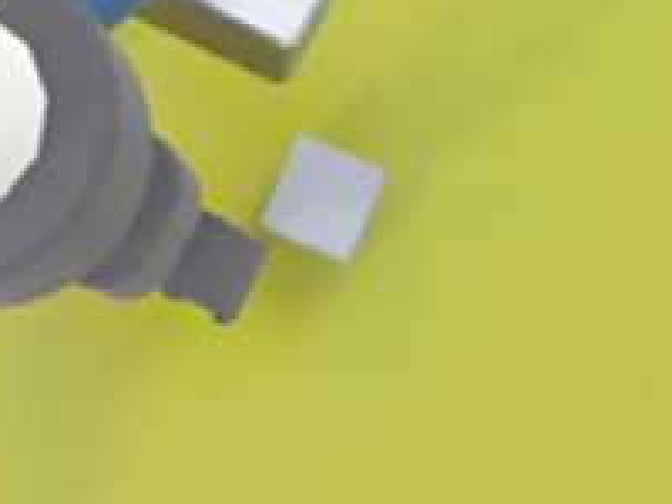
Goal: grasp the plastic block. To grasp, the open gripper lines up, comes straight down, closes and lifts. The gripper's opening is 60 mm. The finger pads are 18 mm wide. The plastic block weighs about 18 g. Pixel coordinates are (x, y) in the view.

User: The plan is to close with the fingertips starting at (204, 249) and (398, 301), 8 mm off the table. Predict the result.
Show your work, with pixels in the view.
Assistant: Way in: clear.
The fingers overlap it by 18 mm from their tips.
They only catch its edge, so the first finger pushes it aside.
Answer: A finger catches its edge, and pushes it aside.
